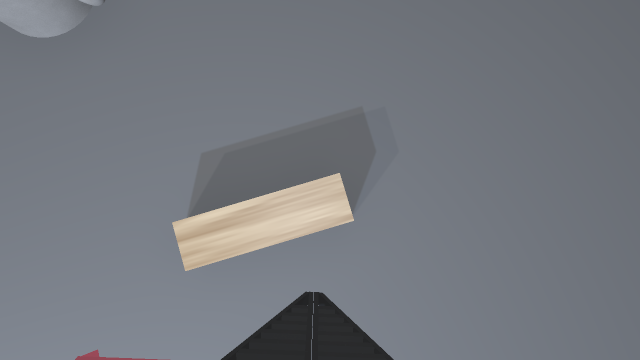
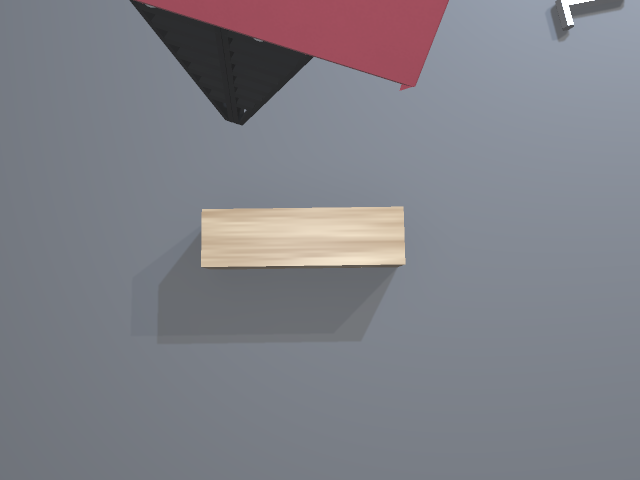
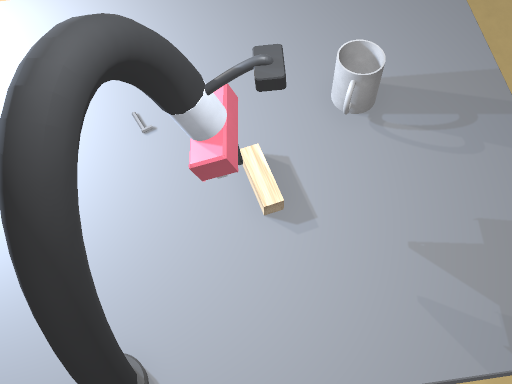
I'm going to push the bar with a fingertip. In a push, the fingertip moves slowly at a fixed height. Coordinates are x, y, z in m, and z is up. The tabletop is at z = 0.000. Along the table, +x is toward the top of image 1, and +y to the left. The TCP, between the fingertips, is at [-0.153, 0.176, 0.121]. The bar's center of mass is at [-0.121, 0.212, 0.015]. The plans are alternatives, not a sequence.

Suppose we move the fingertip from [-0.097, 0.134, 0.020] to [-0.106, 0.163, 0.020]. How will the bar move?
It slides along with almost no turn.

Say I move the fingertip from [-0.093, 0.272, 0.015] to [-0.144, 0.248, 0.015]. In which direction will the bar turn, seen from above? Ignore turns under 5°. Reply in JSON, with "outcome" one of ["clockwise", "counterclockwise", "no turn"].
{"outcome": "counterclockwise"}

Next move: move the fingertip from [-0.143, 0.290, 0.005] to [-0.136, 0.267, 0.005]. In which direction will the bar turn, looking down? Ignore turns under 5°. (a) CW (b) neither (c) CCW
b

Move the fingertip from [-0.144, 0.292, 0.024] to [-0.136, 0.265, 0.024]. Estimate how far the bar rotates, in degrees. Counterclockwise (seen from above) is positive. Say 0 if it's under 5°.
0

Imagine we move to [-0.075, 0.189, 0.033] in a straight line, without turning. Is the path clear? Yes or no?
Yes

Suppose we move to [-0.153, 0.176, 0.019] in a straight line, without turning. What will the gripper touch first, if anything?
Nothing

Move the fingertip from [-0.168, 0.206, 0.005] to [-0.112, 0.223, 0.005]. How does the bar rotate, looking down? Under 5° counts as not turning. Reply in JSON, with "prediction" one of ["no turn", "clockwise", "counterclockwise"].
{"prediction": "clockwise"}

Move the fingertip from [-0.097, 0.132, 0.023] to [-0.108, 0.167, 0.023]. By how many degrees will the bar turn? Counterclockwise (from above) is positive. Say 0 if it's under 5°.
0

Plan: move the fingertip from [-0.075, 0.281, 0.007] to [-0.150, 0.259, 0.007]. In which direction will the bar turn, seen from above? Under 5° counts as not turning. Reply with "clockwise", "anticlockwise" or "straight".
anticlockwise

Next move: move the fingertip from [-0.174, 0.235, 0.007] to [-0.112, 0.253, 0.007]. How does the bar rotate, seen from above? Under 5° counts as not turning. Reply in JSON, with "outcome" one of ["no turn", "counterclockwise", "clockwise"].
{"outcome": "clockwise"}

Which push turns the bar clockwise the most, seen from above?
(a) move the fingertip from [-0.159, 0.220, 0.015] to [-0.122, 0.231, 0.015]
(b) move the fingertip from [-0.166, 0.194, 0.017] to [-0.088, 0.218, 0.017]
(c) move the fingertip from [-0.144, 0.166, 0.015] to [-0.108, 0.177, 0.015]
(a)

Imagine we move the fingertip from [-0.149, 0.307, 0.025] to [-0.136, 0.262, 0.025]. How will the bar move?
It slides along with almost no turn.
